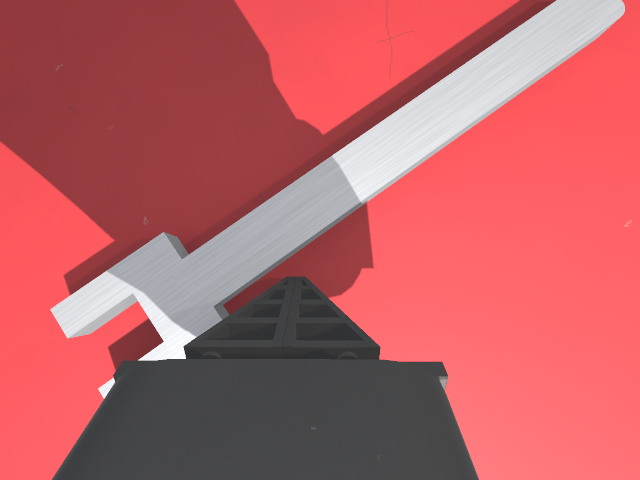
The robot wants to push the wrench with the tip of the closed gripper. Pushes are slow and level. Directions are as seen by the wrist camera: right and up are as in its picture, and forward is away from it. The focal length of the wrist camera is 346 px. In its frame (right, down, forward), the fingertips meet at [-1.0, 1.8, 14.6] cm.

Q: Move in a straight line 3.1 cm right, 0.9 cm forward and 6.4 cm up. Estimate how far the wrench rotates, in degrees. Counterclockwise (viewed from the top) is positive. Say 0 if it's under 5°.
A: 0

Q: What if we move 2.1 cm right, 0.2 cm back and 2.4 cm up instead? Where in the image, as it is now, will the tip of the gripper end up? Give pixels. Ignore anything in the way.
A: [346, 225]

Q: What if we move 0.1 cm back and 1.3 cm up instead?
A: [296, 251]

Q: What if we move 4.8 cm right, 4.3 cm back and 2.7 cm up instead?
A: [447, 209]

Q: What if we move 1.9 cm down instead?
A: [296, 327]
